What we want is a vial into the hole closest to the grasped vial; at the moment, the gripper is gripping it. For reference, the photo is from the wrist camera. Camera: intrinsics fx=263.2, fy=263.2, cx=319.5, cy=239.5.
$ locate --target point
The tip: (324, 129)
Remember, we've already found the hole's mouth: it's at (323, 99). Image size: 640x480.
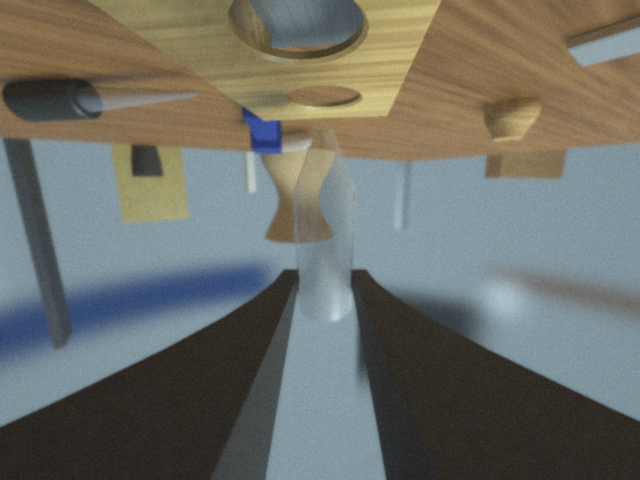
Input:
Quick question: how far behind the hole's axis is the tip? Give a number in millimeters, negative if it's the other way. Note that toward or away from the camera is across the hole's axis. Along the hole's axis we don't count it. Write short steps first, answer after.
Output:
Tip at (324, 129), hole at (323, 99)
Gap along the axis ≈ 8.3 mm
Pushed straight in, it lands at (324, 92)
Its miss has a component of 7.3 px toward the viewer
Scale that way ≈ 1.31 px/mm
Offset = 7.3 / 1.31 = 5.6 mm
So: -5.6
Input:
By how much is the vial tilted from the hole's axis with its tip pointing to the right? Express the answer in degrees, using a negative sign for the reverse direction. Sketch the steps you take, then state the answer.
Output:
Tip at (324, 129)
50 mm back along its center line: (324, 303)
If it were straight, that would be at (324, 318)
The difference has a component of 0.6 px to the right
At about 3.36 px/mm, that's 0.6 / 3.36 = 0.2 mm
Its back end leans asin(0.2 / 50) = 0° that way
So: 0
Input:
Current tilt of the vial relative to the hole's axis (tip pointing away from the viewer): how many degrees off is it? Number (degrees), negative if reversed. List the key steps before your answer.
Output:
If it were straight, the vial would be seen about 80° from end-on
It's seen about 89° from end-on
Its back end leans 89 - 80 = 9° away from the viewer, so its tip points toward the viewer
So: -9
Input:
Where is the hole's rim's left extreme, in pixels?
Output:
(286, 99)
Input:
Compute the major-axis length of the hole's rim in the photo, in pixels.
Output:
74 px
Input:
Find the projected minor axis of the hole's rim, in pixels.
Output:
23 px
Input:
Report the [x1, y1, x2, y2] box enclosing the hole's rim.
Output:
[286, 86, 360, 109]
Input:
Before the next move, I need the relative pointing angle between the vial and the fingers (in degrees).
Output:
97 degrees
